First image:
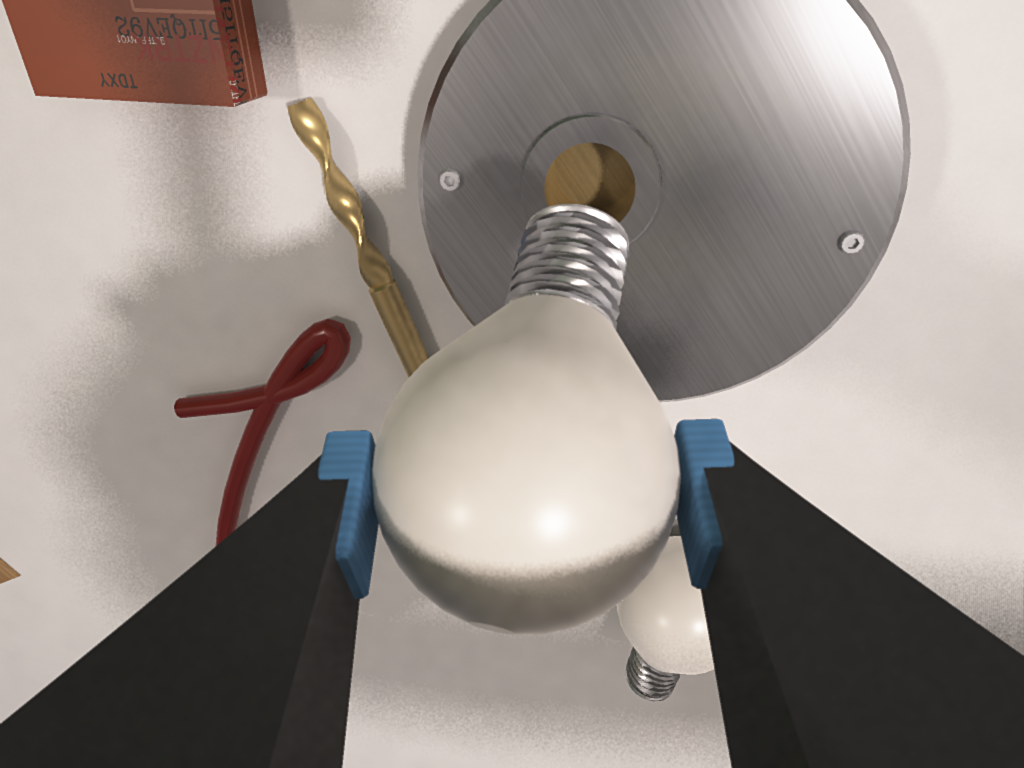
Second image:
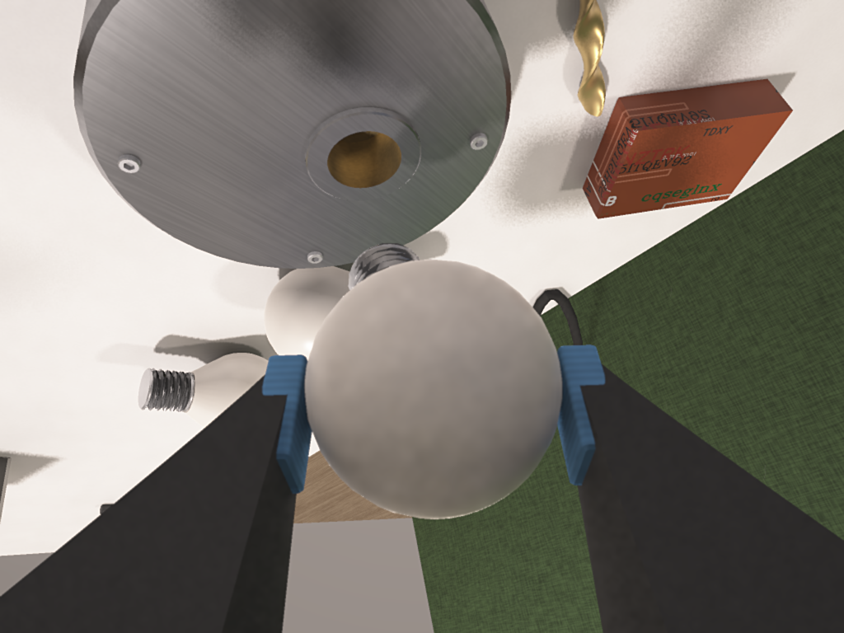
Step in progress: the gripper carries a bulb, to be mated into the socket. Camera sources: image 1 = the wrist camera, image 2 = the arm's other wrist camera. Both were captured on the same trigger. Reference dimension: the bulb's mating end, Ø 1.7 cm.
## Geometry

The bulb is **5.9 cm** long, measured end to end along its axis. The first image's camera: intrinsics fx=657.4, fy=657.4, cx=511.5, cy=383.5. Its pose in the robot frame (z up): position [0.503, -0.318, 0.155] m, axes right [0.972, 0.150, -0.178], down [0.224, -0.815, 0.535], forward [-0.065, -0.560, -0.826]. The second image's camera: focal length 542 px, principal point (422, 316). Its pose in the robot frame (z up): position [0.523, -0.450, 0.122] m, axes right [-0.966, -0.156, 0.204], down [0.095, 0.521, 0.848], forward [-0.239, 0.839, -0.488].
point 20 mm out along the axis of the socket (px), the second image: (378, 224)
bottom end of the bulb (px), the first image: (576, 239)
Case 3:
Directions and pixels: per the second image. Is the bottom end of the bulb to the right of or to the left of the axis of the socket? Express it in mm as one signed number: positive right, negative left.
-1
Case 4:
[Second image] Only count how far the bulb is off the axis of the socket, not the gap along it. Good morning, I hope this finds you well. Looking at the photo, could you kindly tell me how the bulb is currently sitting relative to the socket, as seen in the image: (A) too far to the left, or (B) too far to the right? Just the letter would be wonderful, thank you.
A
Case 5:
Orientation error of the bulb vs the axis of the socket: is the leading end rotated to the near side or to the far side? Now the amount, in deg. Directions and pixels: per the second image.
29° to the far side
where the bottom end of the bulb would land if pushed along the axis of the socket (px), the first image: (593, 179)
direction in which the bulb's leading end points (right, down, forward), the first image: [0.21, -0.87, 0.44]
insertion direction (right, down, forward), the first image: [0.18, -0.53, 0.83]
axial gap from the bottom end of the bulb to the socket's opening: 33 mm
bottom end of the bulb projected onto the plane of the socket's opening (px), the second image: (363, 167)
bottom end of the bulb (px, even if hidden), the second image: (386, 277)
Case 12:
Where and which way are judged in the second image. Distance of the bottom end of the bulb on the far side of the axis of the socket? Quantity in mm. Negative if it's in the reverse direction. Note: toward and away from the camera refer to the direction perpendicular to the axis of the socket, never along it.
2
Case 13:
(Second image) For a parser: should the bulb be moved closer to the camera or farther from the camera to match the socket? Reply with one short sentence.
It should be moved closer to the camera.
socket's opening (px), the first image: (589, 189)
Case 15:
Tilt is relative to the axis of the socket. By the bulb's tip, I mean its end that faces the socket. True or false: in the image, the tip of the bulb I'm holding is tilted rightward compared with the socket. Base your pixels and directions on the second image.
False
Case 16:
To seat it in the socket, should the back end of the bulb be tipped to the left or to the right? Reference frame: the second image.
left
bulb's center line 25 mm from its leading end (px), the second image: (412, 337)
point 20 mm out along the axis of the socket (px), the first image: (580, 223)
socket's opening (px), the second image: (364, 161)
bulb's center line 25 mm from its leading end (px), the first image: (546, 377)
